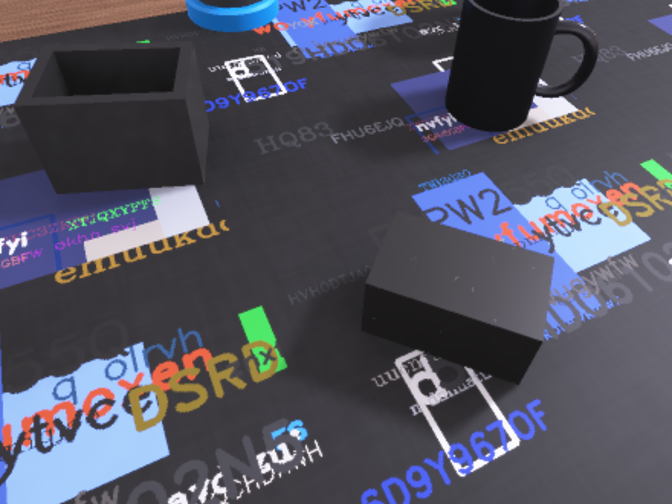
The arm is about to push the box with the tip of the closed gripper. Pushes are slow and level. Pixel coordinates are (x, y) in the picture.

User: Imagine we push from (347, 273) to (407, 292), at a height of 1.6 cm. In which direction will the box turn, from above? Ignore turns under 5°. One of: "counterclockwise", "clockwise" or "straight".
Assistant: straight
